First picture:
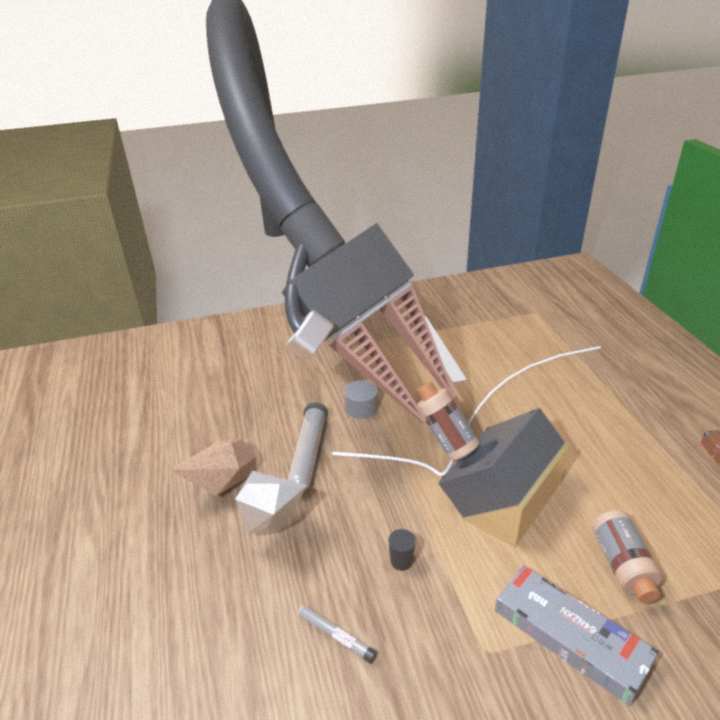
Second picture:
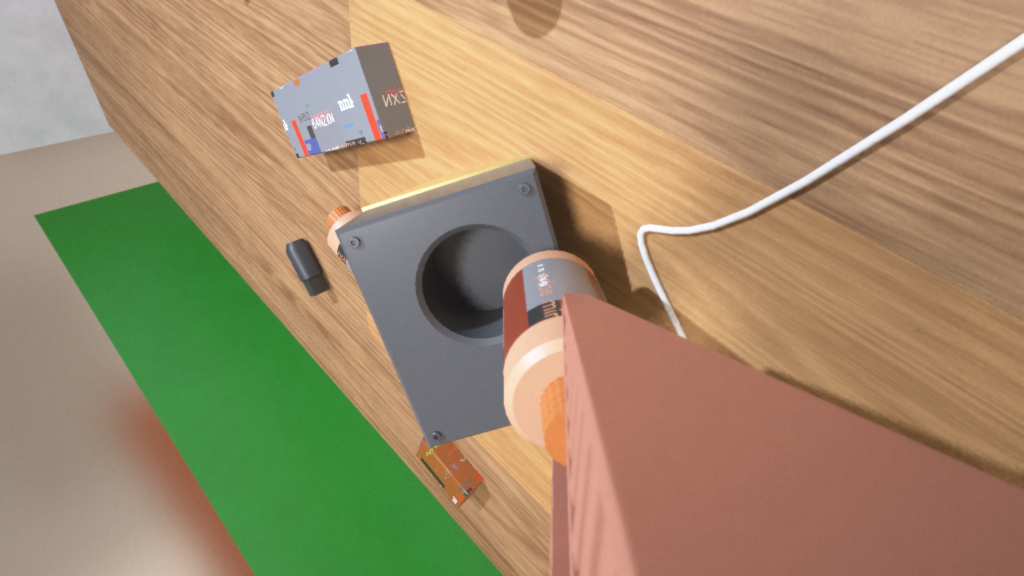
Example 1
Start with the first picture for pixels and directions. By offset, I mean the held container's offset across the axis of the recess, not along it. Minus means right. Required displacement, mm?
-8.5 mm
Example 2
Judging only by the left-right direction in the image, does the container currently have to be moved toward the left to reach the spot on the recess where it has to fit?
No
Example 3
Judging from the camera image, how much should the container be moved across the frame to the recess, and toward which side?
8.5 mm toward the right
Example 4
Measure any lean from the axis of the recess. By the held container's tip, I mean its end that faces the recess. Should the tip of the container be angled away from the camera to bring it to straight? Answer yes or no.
yes
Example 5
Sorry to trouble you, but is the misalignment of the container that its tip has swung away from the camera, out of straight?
No
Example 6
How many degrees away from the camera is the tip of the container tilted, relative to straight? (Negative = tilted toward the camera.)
-2°
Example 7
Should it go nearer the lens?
Yes
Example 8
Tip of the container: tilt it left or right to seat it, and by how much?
Right by 4°
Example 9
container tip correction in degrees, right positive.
4
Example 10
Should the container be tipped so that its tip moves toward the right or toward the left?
Its tip should move toward the right.
